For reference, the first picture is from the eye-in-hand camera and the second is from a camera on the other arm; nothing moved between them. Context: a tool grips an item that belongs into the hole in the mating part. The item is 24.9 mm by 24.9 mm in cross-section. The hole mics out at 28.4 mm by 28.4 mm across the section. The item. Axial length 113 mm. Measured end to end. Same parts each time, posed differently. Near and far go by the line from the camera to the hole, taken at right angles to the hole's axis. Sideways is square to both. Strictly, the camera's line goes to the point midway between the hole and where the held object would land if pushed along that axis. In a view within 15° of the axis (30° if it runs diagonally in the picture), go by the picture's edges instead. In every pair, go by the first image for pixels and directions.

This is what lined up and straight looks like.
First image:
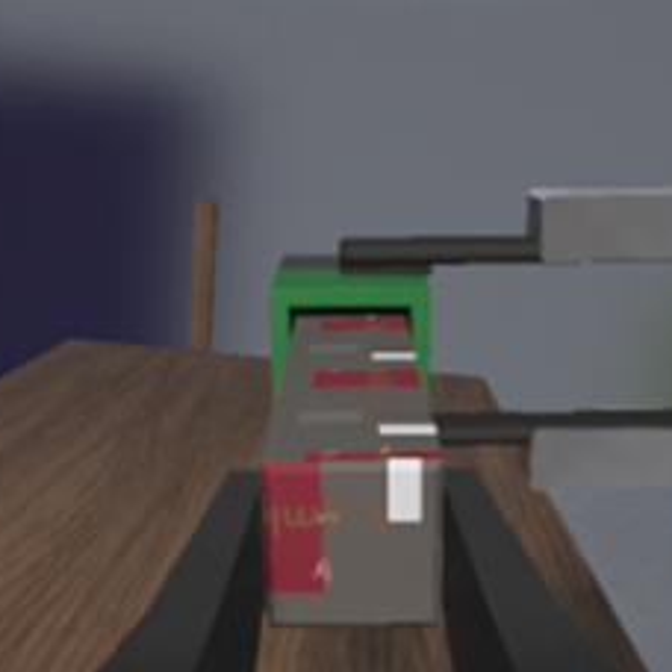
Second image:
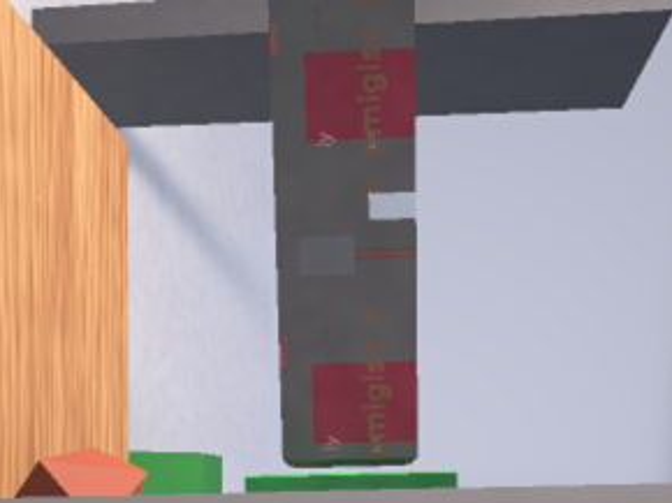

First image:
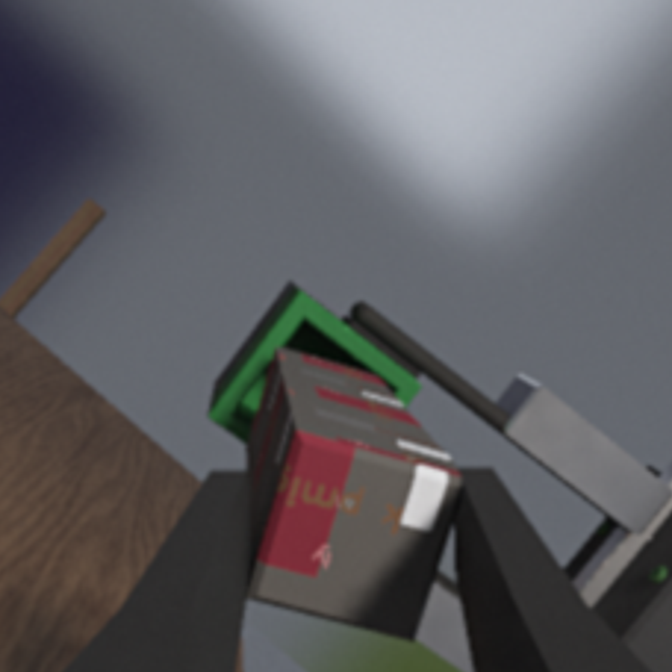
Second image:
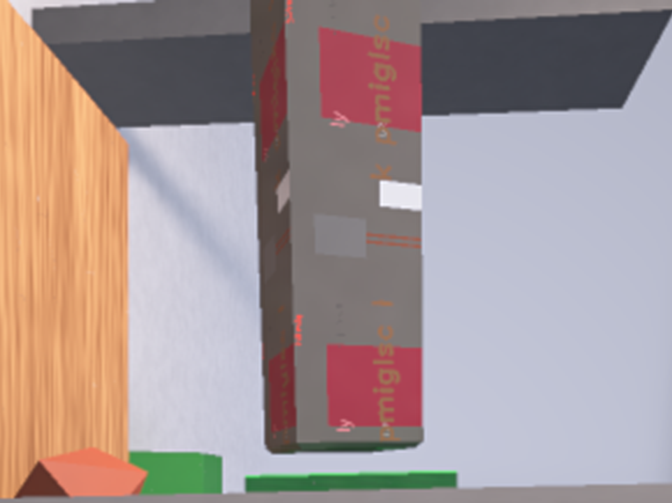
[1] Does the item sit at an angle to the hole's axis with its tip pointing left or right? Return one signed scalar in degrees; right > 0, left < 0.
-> 0
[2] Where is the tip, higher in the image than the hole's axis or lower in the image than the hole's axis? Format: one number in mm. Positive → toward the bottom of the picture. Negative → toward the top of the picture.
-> 1.6
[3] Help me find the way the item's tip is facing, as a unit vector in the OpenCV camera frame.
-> [-0.10, -0.24, 0.96]

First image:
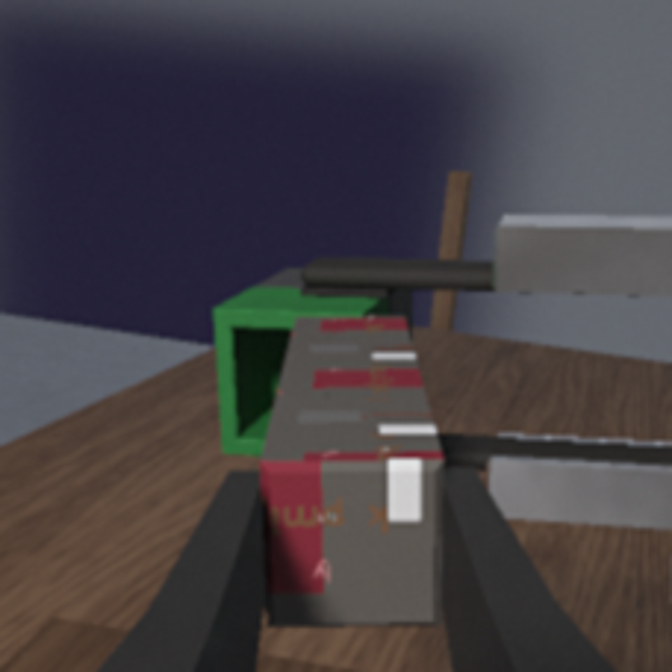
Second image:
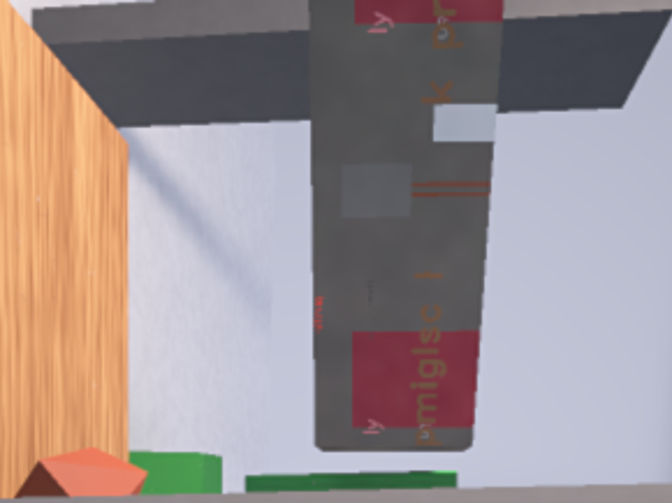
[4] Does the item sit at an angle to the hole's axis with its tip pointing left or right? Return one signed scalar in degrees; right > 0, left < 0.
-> -14
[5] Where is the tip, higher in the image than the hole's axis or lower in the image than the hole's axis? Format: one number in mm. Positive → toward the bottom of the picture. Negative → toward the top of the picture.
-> -7.1
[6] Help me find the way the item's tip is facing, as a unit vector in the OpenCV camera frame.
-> [-0.01, -0.34, 0.94]

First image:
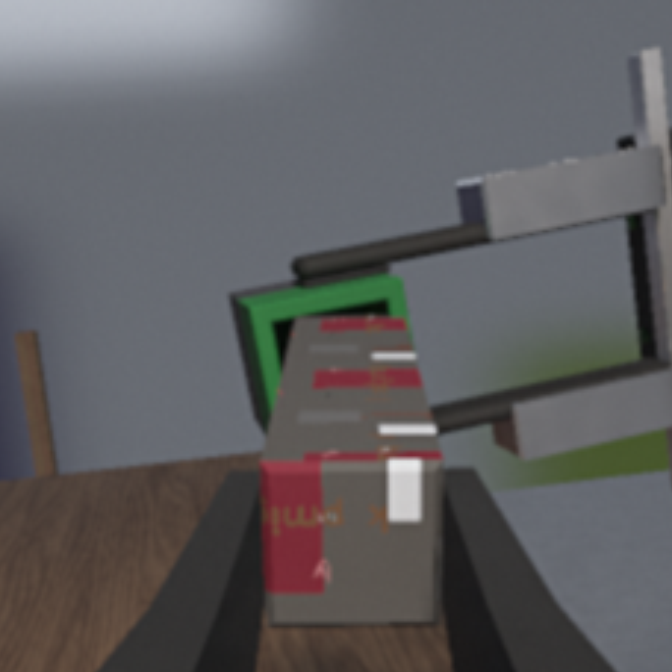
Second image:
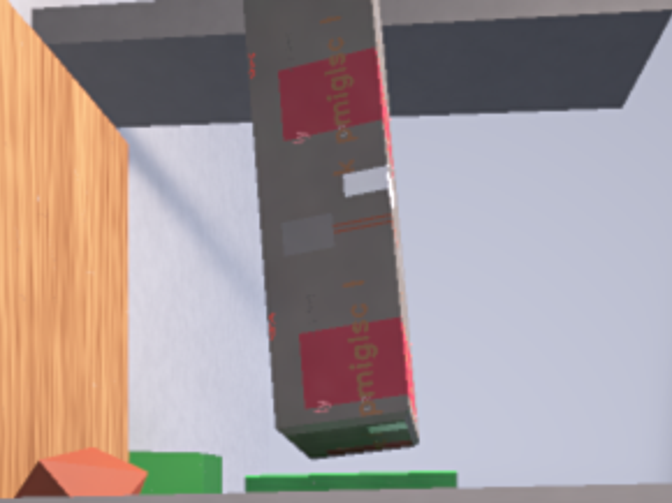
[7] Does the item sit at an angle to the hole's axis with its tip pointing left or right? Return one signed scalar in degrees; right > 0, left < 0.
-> 11
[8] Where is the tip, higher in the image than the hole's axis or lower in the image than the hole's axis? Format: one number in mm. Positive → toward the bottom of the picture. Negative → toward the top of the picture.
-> -0.9
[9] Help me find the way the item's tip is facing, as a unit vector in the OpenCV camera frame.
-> [-0.01, -0.34, 0.94]

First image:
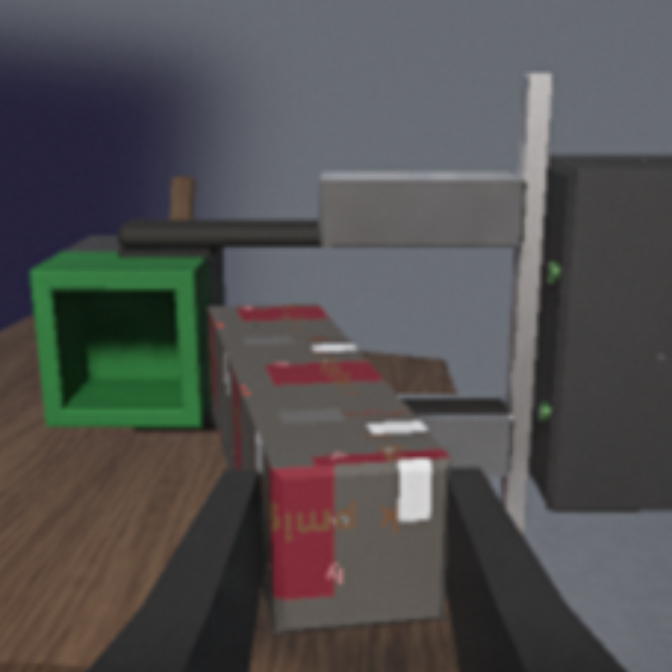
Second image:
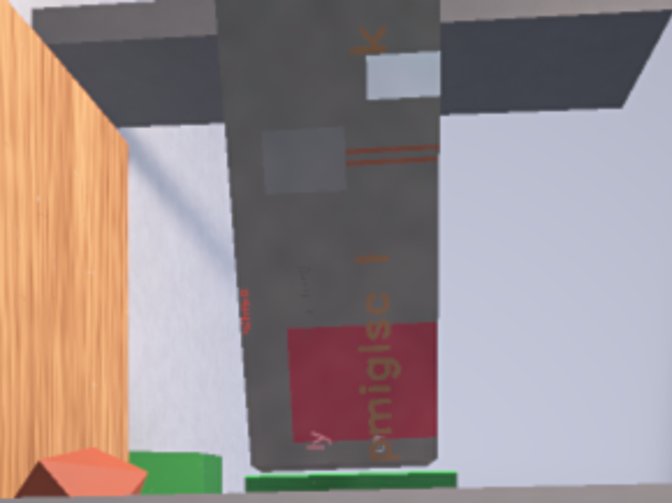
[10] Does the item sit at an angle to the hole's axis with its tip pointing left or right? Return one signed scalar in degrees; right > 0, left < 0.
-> -10
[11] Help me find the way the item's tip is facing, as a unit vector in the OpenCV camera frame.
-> [-0.20, -0.36, 0.91]
